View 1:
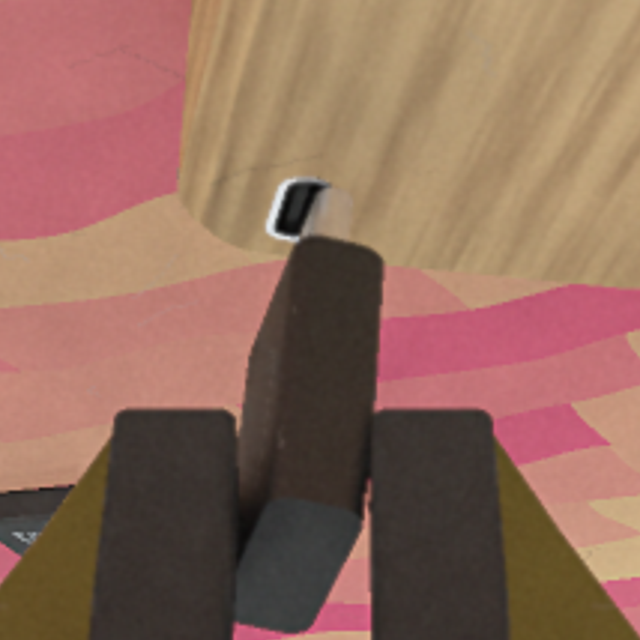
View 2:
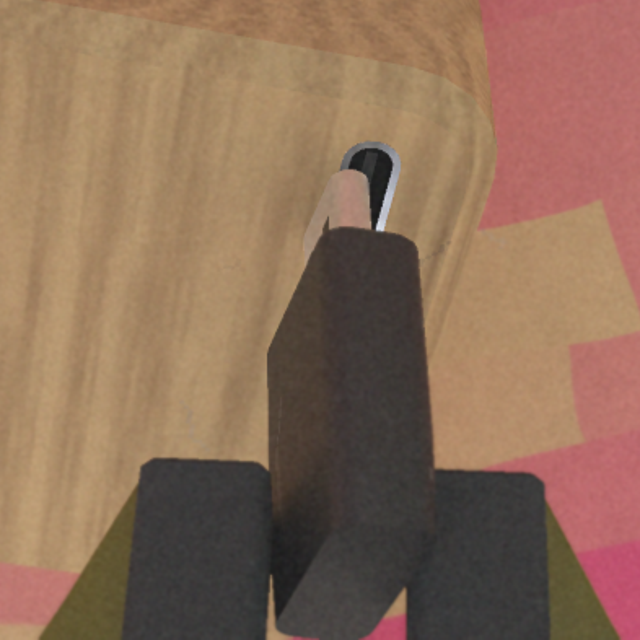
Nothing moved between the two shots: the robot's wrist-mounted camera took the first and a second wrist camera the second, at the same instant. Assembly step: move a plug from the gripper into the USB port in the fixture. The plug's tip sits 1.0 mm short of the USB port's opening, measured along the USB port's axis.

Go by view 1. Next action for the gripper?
Tilt the plug's tail end 3.3° right and 14.3° away from the camera, pivoting on its leading end. Roll it 4.5° counterclockwise, as seen from its tail end. Move the plug 0.0017 m left. Then slide it straight in.
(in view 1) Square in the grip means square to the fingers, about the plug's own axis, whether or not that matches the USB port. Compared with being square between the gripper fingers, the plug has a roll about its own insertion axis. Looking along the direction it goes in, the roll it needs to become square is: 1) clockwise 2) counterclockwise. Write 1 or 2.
2
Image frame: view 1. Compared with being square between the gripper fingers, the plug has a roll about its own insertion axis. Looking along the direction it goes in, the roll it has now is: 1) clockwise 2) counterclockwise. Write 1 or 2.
1
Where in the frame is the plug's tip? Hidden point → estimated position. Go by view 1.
(323, 224)
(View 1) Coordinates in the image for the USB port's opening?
(299, 209)
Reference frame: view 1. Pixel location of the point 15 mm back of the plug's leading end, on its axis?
(305, 407)
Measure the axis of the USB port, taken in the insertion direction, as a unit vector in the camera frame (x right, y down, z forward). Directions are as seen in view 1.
[0.02, -0.80, 0.61]
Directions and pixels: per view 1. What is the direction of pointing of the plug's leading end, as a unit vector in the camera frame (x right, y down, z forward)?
[0.07, -0.62, 0.78]
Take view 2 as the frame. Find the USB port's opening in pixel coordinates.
(361, 201)
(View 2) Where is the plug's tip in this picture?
(335, 207)
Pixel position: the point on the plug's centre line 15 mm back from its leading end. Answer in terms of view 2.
(344, 409)
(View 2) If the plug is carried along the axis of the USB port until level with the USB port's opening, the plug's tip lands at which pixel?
(335, 198)
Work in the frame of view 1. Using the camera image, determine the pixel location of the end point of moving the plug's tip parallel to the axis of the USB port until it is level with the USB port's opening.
(323, 210)
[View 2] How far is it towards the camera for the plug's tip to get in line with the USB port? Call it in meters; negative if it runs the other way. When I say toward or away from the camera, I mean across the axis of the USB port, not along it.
-0.0002
